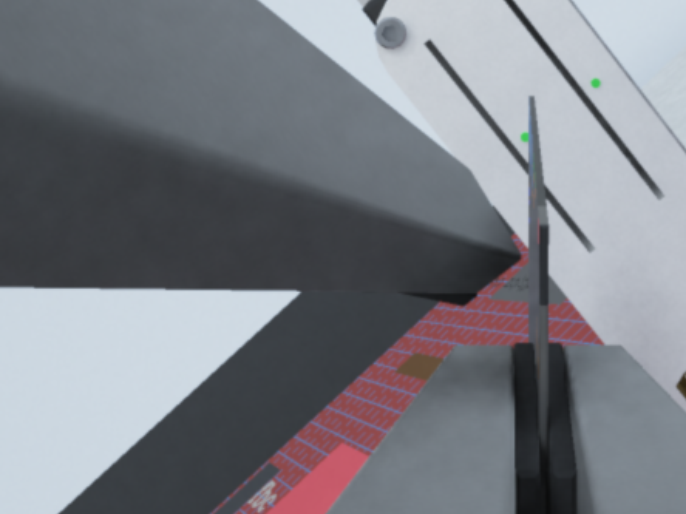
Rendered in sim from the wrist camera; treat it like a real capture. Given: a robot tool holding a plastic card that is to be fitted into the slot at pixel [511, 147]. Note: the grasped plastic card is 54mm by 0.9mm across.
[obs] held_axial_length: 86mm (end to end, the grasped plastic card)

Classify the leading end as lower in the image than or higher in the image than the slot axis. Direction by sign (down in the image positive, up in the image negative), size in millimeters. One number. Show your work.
Leading end at [531, 263], slot at [511, 147]
Gap along the axis ≈ 59.3 mm
Pushed straight in, it lands at [513, 185]
Its miss has a component of 38.0 px down in the image
Scale that way ≈ 4.86 px/mm
Offset = 38.0 / 4.86 = 7.8 mm
So: 7.8
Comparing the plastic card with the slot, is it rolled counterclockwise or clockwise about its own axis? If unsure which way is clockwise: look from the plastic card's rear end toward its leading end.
clockwise
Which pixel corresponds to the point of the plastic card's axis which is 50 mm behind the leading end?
[536, 369]
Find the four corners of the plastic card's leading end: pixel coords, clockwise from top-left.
[528, 104], [534, 104], [533, 415], [527, 415]
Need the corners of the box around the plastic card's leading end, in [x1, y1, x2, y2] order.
[527, 104, 534, 415]
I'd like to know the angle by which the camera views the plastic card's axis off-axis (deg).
15°
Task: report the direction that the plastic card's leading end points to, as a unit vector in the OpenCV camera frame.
[0.00, -0.17, 0.99]
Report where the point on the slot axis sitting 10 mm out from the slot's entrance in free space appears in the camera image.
[513, 157]
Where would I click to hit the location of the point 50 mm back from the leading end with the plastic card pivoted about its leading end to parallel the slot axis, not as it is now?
[555, 369]
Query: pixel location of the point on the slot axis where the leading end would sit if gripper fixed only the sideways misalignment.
[528, 215]
